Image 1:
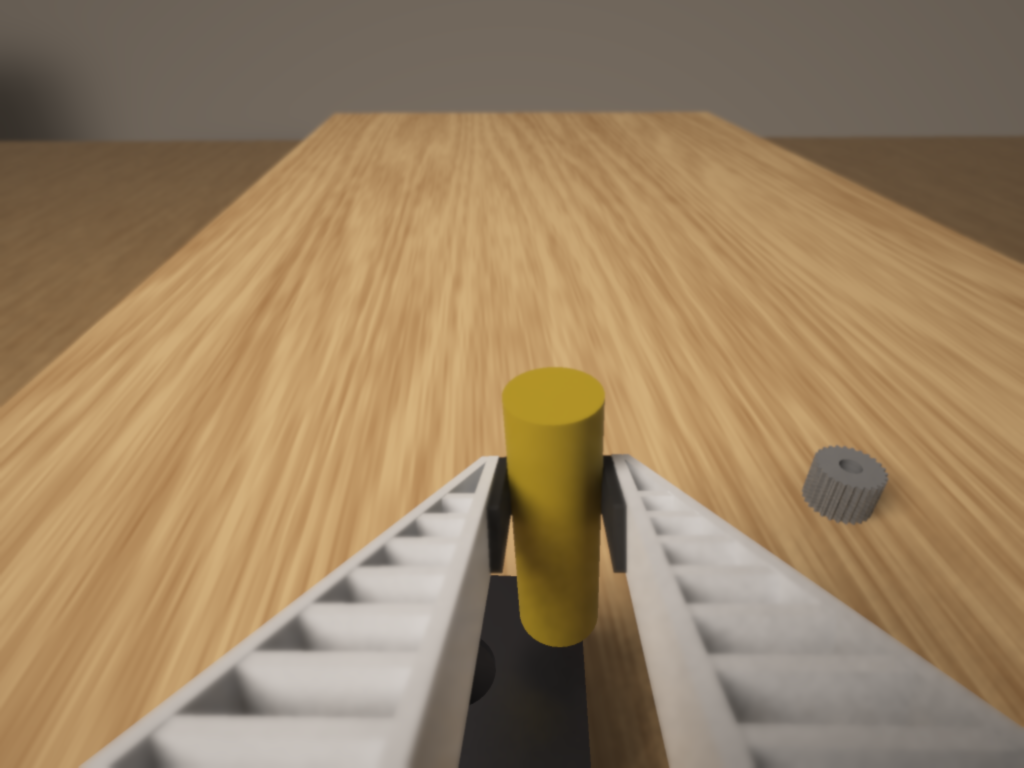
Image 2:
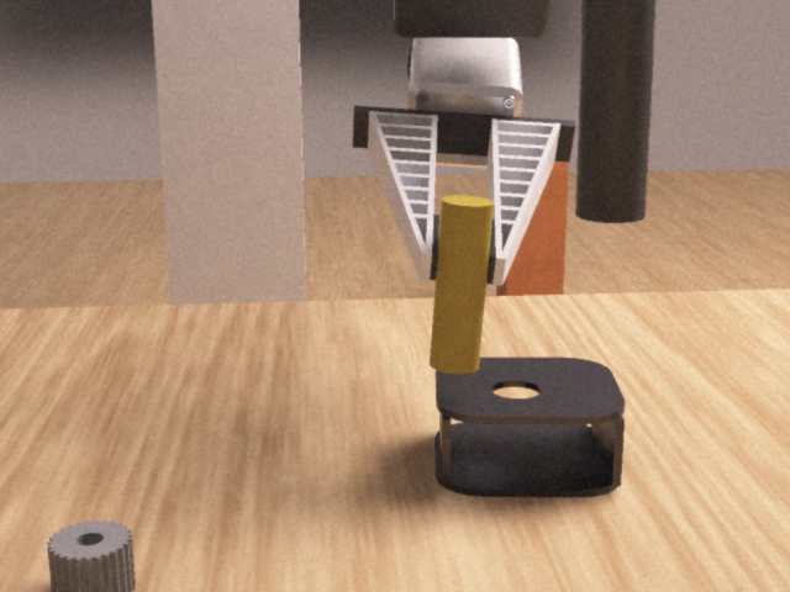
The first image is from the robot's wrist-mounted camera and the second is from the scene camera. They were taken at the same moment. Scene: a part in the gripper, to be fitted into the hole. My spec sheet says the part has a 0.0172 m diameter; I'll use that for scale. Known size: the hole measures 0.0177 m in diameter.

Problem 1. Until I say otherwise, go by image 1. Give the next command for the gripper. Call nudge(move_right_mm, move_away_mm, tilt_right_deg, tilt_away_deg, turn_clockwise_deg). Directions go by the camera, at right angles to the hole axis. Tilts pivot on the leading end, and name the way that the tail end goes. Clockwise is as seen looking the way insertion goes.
nudge(-22.6, -6.4, 4, 0, 0)
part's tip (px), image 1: (558,610)
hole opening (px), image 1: (456,668)
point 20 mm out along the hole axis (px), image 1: (452,612)
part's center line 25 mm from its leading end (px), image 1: (556,531)
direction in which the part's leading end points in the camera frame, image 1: [0.06, 0.84, 0.54]
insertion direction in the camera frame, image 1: [-0.01, 0.84, 0.55]
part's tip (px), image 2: (454,365)
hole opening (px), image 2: (516,389)
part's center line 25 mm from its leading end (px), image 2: (459,296)
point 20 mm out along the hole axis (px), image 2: (517,335)
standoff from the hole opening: 11.6 mm
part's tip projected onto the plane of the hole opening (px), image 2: (453,396)
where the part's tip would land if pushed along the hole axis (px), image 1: (556,642)
